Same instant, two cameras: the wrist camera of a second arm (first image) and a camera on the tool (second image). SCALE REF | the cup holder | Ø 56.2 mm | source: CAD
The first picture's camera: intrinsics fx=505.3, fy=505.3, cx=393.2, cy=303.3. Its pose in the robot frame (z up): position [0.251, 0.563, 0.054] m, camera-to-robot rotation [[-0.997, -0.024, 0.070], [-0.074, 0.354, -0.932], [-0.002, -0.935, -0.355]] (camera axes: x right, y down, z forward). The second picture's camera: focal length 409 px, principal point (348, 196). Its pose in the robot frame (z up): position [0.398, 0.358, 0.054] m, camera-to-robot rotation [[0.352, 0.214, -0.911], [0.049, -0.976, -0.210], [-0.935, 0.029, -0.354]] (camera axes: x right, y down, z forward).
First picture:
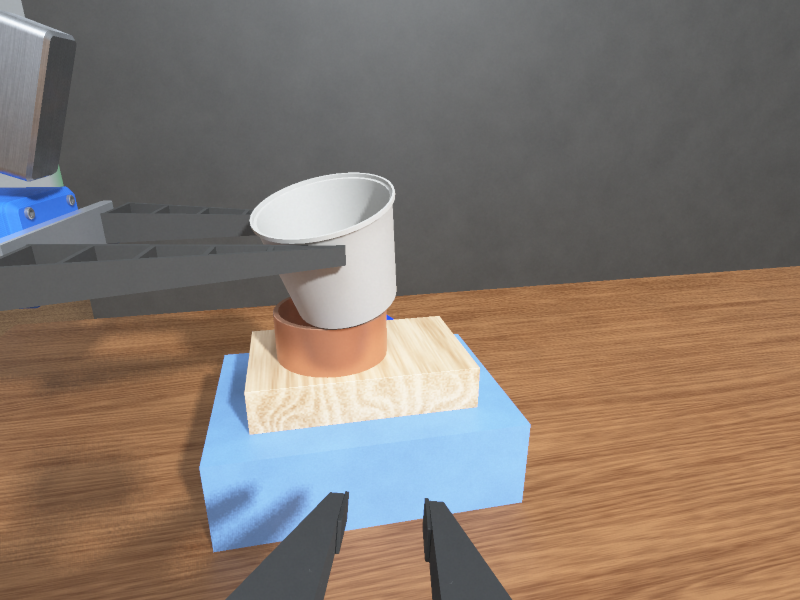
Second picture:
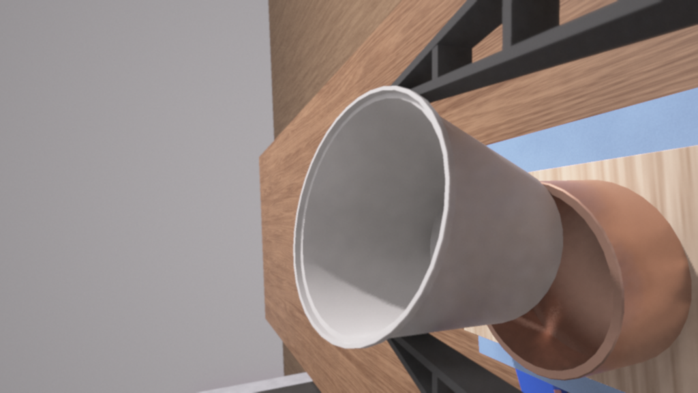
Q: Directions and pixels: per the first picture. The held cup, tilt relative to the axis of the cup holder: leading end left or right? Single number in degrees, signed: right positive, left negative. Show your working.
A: Leading end at (347, 297)
50 mm back along its center line: (324, 210)
If it were straight, that would be at (343, 200)
The difference has a component of 19.8 px left
At about 2.11 px/mm, that's 19.8 / 2.11 = 9.4 mm
Its tail end leans asin(9.4 / 50) = 11° that way, so its leading end points right
=> +11

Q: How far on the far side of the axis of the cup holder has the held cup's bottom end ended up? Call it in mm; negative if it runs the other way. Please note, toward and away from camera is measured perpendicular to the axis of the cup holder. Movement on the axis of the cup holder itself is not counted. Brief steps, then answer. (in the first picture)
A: The first picture: leading end at (347, 297), cup holder at (330, 307)
The second picture: leading end at (486, 241), cup holder at (529, 276)
Let g be the gap along the axis, d the offset away from the first picture's camera, and s the offset to the right in the first picture
s ≈ 9.2 mm
In the first picture it looks 4.8 mm out along the axis: 0.93 g + 0.36 d - 0.01 s = 4.8
In the second picture it looks -13.0 mm across the axis (down is positive): 0.96 d - 0.29 s = -13.0
Solving: g = 9.4 mm, d = -10.8 mm
=> -10.8

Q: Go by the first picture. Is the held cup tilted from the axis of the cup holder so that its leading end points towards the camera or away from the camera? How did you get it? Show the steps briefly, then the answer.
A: If it were straight, the held cup would be seen about 70° from end-on
It's seen about 57° from end-on
Its tail end leans 70 - 57 = 13° towards the camera, so its leading end points away from the camera
=> away
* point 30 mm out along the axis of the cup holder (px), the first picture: (327, 253)
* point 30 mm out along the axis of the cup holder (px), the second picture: (450, 286)
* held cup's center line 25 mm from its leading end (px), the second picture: (431, 229)
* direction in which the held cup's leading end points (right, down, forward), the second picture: [0.83, 0.21, 0.52]
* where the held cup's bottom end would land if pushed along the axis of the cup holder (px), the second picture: (508, 239)
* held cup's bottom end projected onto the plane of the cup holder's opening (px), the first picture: (347, 313)

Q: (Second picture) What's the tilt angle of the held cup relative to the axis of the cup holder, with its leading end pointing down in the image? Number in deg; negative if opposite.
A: +11
